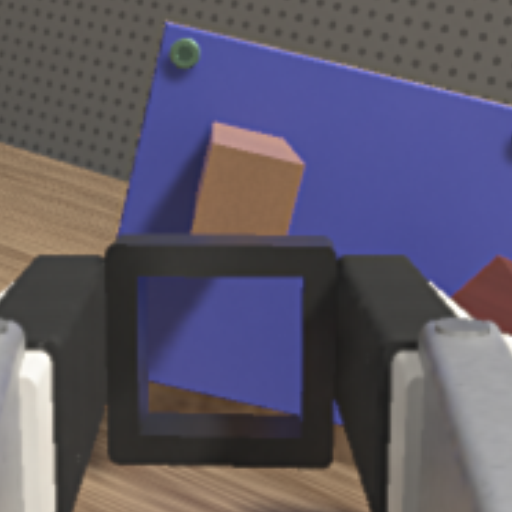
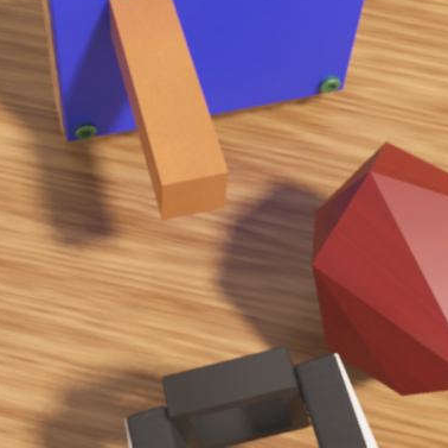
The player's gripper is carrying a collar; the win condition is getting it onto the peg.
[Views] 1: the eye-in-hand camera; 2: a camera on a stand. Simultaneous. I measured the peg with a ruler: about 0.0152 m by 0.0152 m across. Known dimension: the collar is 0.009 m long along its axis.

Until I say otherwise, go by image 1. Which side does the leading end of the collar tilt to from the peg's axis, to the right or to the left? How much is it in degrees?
4° right
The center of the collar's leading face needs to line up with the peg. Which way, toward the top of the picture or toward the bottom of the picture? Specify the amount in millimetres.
12.8 mm up
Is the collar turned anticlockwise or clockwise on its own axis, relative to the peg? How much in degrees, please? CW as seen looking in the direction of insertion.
14° anticlockwise
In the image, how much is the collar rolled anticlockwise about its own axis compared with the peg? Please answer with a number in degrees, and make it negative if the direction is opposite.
14
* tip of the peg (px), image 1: (247, 199)
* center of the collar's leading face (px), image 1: (224, 339)
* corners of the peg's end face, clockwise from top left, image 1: (213, 142), (304, 164), (281, 254), (191, 233)
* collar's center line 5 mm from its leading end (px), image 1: (221, 349)
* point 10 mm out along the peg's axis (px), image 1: (249, 207)
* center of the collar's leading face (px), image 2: (234, 382)
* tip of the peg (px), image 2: (194, 196)
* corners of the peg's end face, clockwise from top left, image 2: (162, 185), (228, 172), (224, 207), (161, 220)
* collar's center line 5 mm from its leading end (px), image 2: (238, 404)
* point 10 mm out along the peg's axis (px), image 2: (205, 234)
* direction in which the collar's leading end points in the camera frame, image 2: [-0.16, -0.82, 0.56]
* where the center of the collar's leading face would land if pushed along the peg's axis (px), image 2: (188, 227)
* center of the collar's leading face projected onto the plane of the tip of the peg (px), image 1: (222, 276)
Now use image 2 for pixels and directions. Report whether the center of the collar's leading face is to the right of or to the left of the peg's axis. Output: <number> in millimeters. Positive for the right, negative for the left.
-3.2
